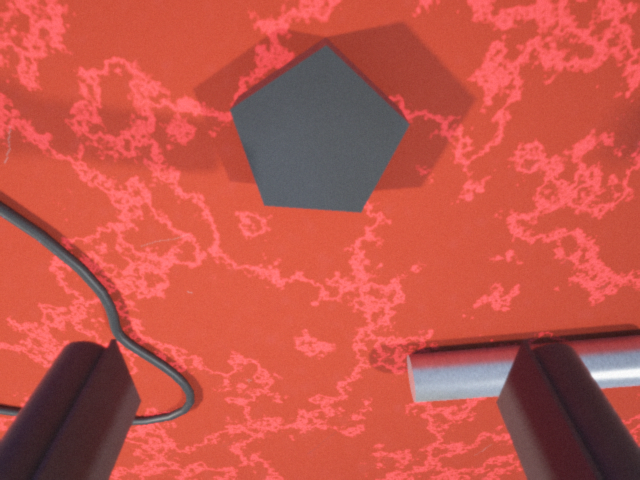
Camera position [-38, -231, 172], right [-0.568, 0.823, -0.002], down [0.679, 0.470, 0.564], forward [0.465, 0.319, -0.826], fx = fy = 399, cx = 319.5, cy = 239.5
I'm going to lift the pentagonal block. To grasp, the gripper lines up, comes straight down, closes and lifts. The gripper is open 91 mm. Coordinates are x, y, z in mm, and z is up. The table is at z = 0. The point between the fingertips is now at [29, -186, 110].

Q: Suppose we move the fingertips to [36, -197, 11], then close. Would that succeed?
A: Yes.

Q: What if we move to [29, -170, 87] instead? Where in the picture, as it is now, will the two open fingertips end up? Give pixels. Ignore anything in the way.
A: [212, 325] and [513, 326]

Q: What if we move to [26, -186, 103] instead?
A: [144, 343] and [504, 345]

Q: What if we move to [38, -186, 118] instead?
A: [104, 417] and [489, 418]

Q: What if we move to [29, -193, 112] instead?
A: [96, 364] and [488, 365]

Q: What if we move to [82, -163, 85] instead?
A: [167, 412] and [411, 413]

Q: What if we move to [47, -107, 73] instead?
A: [341, 390] and [567, 391]
